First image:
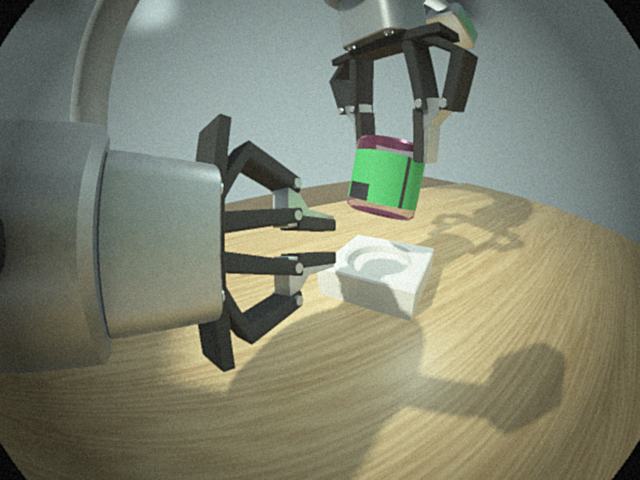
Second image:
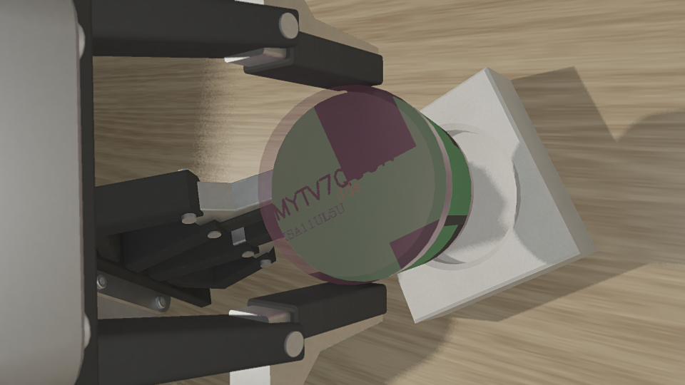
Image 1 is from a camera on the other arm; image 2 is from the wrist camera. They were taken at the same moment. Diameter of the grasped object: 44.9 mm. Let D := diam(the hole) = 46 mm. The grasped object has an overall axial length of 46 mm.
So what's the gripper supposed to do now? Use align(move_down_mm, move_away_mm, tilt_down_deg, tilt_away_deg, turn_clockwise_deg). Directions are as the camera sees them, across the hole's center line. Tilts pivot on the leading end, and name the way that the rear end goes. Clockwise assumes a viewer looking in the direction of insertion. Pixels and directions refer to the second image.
align(-0.1, -0.4, 1, 16, 0)
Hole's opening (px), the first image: (379, 256)
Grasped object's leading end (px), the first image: (379, 212)
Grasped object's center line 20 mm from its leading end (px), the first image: (386, 182)
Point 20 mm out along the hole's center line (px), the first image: (380, 230)
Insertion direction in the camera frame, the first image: [0.09, 0.91, 0.41]
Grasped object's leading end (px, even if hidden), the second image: (397, 191)
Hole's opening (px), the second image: (448, 196)
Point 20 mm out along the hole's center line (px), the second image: (419, 193)
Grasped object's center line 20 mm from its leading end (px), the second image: (377, 188)
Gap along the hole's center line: 32 mm
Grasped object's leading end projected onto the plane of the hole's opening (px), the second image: (447, 196)
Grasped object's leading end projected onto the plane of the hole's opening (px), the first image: (379, 256)

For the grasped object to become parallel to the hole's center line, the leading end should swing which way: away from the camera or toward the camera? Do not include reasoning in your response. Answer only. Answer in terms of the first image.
Away

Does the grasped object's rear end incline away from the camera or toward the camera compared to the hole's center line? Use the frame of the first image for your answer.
Away

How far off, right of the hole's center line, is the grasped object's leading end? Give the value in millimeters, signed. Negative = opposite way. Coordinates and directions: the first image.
0
